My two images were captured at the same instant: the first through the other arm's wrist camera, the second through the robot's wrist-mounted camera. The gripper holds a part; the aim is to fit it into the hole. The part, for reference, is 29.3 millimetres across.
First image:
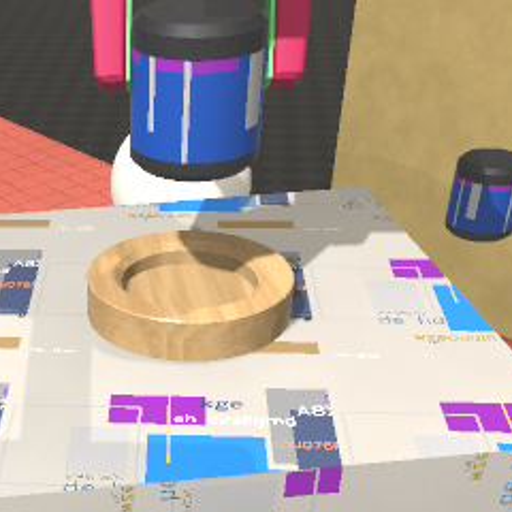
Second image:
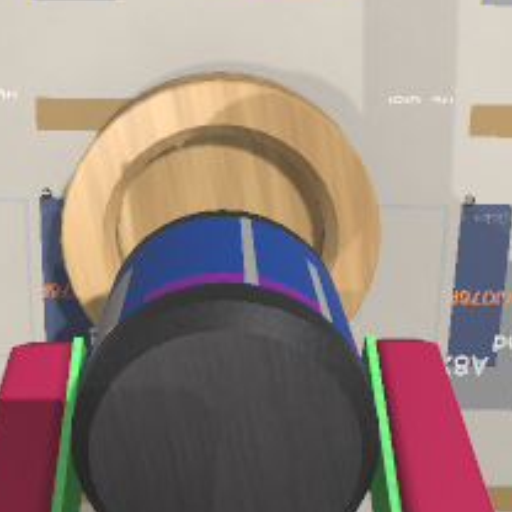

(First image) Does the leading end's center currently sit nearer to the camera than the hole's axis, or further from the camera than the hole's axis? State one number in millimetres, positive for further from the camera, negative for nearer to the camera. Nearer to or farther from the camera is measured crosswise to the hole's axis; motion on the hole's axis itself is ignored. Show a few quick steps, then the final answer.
The first image: leading end at (193, 161), hole at (189, 272)
The second image: leading end at (223, 314), hole at (220, 240)
Let g be the gap along the axis, d the offset away from the first image's camera, and s the offset to the right in the first image
s ≈ -0.4 mm
In the first image it looks 25.0 mm out along the axis: 0.9 g + 0.43 d = 25.0
In the second image it looks 9.4 mm out along the axis: 0.32 g + 0.95 d - 0.04 s = 9.4
Solving: g = 27.5 mm, d = 0.6 mm
Answer: 0.6
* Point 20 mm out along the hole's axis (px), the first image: (193, 193)
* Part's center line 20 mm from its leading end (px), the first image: (197, 71)
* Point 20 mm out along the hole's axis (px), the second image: (220, 287)
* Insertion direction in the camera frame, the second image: [0.02, -0.28, 0.96]
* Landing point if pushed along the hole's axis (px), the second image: (222, 244)
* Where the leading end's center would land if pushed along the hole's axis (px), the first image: (188, 270)
